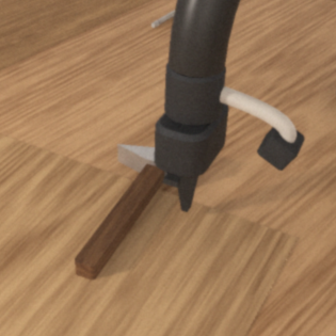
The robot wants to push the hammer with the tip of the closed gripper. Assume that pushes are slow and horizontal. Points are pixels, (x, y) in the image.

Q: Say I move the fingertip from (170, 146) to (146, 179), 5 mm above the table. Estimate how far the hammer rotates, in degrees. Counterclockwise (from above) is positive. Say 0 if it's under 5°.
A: 23
